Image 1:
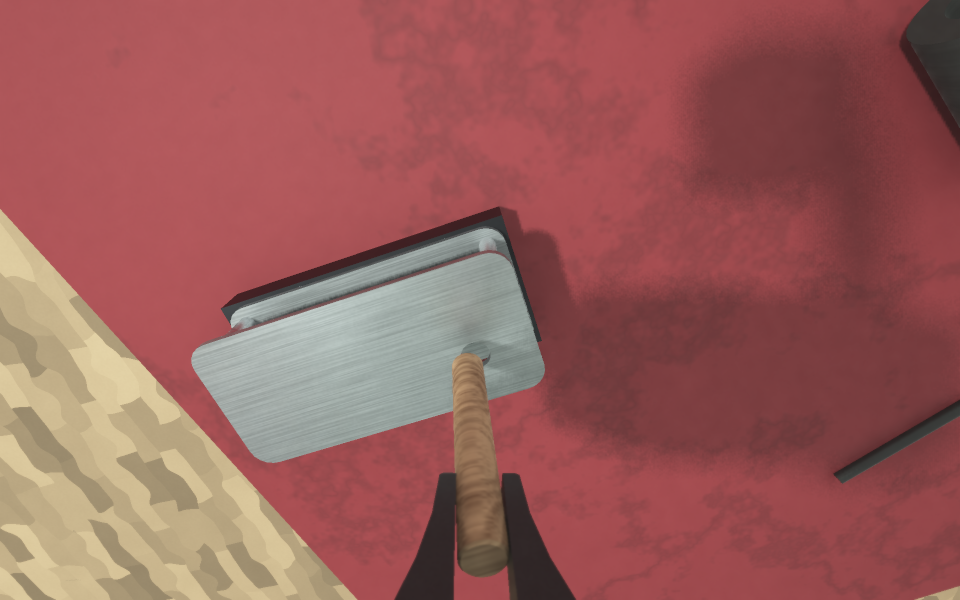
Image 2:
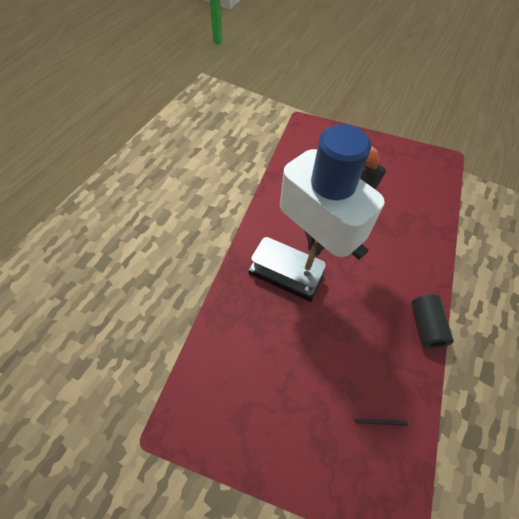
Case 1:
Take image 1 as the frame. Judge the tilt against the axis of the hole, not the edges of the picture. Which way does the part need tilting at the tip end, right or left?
Right
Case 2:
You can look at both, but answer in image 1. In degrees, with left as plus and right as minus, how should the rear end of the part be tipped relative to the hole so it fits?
+2°
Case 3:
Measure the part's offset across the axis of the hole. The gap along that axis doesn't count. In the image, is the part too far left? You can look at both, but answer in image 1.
Yes
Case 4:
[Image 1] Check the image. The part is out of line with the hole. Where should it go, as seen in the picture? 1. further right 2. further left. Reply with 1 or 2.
1
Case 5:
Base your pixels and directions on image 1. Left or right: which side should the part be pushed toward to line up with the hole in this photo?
right
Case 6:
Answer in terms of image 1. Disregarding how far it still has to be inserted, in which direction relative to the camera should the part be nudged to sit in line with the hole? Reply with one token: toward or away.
away
